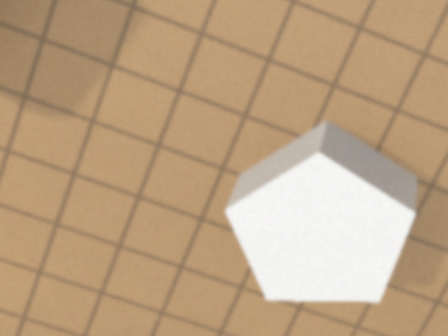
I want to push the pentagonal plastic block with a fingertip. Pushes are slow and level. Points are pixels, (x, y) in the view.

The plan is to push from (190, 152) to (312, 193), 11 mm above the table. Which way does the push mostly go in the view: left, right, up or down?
right

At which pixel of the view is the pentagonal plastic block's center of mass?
(325, 218)

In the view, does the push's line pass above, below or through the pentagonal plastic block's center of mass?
Above it

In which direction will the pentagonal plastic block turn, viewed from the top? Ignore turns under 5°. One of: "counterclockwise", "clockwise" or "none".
clockwise
